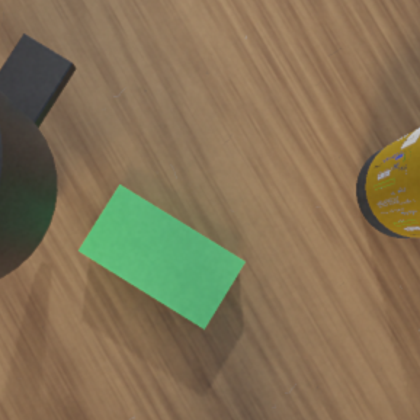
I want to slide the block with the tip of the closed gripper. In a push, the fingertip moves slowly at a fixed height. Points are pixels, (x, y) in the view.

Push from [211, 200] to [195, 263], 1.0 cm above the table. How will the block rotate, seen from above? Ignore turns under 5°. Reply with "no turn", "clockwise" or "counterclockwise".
clockwise

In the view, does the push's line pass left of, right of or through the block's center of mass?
Right of it
